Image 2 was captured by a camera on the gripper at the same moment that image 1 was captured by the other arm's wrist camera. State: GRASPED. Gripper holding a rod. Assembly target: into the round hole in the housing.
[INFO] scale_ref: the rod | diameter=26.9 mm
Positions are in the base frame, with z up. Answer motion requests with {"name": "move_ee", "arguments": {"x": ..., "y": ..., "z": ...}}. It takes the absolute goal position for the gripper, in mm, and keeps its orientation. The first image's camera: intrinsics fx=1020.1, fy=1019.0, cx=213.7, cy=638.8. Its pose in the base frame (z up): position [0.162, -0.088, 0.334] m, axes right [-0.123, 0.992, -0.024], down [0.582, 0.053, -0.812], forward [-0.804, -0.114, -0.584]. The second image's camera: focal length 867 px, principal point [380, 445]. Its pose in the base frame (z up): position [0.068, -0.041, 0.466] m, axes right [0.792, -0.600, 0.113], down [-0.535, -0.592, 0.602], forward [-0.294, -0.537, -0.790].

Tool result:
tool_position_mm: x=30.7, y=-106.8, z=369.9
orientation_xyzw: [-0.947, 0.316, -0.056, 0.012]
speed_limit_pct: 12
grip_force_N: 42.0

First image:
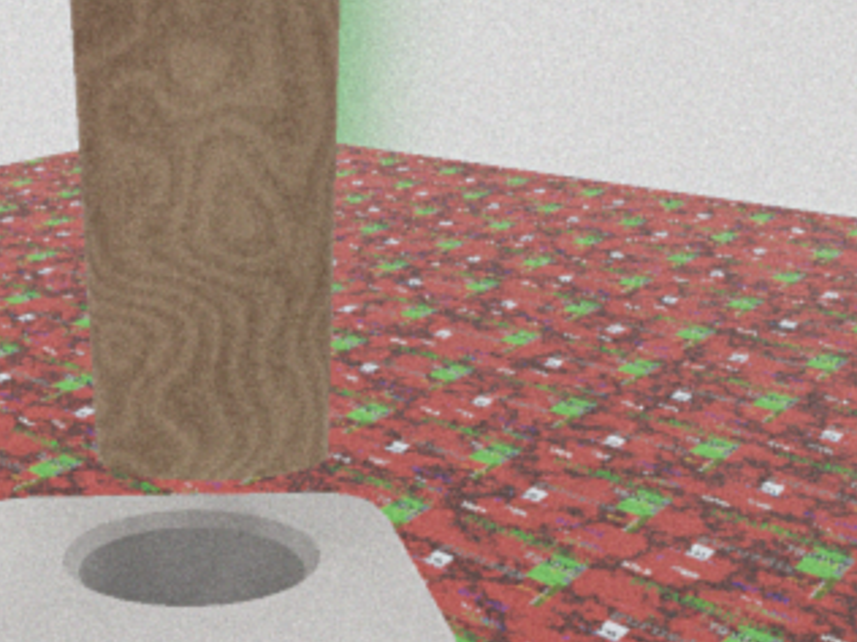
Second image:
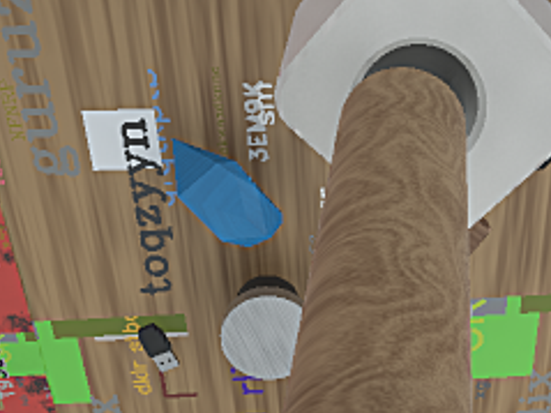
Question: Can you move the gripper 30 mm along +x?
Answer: {"name": "move_ee", "arguments": {"x": 60.7, "y": -106.8, "z": 369.9}}

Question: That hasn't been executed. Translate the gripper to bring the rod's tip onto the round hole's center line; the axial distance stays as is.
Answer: {"name": "move_ee", "arguments": {"x": 33.2, "y": -109.1, "z": 370.3}}
